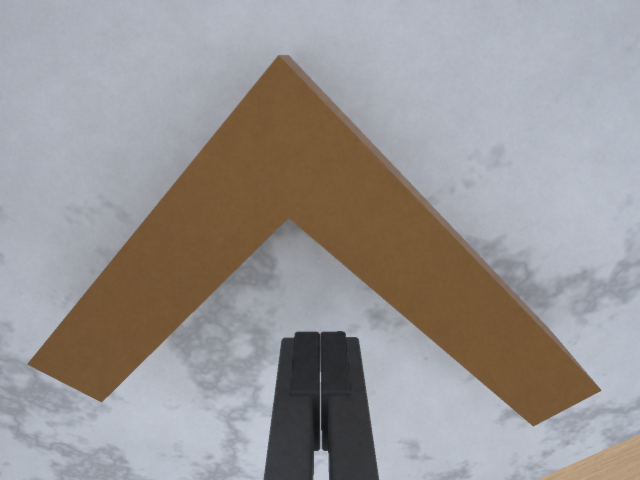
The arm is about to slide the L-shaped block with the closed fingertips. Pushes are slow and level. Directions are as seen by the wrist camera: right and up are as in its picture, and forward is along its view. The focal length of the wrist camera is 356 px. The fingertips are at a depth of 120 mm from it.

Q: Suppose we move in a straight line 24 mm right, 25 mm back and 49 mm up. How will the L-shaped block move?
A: It slides, and turns counterclockwise by about 20° (seen from above).
